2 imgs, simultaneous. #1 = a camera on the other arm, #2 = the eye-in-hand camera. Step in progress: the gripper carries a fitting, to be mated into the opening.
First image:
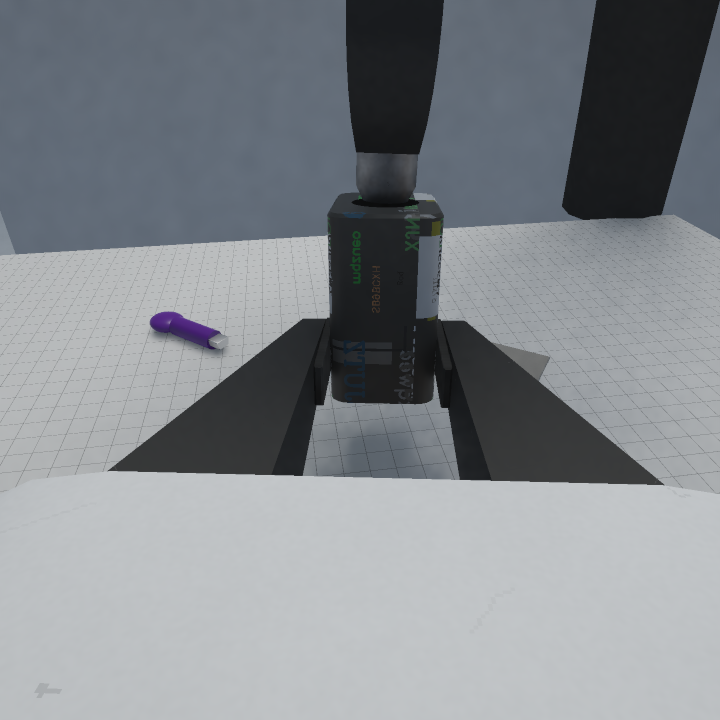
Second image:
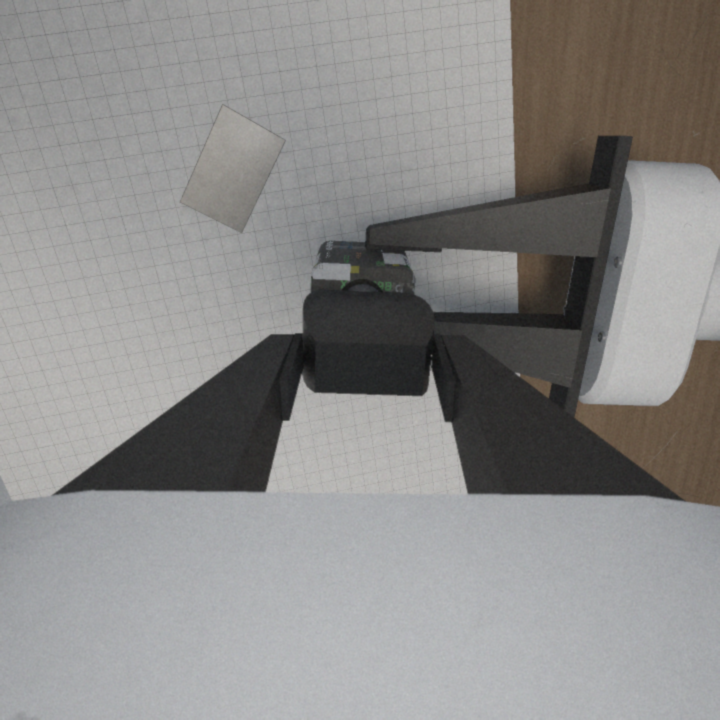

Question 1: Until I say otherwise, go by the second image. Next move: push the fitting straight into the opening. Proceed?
Yes. It's lined up and straight, so push it straight in.
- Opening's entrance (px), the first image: (385, 202)
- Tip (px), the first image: (385, 199)
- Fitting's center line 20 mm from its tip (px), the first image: (388, 121)
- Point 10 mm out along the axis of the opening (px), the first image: (386, 164)
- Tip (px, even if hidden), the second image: (362, 302)
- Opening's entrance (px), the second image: (361, 301)
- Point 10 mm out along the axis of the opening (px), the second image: (362, 308)
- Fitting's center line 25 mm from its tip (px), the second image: (364, 319)
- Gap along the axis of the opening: 0.7 mm
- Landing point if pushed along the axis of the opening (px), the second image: (362, 301)
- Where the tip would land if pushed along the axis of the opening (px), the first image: (385, 202)

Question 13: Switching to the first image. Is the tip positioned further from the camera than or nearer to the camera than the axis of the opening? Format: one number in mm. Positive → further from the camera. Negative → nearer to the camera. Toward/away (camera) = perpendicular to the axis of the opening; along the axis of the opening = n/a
-0.1
